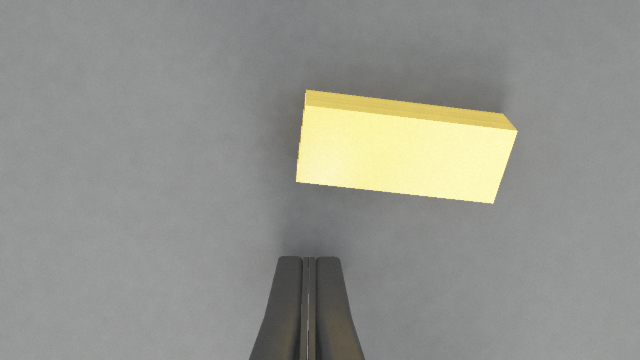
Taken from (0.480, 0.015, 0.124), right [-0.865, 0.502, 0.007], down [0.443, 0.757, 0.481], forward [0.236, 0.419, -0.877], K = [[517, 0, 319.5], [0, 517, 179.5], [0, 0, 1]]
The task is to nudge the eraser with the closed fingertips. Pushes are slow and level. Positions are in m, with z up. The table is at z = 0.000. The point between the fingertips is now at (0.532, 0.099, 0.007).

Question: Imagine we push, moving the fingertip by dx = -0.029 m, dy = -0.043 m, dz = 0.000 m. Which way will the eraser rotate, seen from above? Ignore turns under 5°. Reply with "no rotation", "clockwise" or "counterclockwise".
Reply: clockwise

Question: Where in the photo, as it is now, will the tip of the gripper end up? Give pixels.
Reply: (319, 118)

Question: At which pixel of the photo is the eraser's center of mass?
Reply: (400, 147)

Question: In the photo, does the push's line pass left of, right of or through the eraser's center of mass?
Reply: Left of it
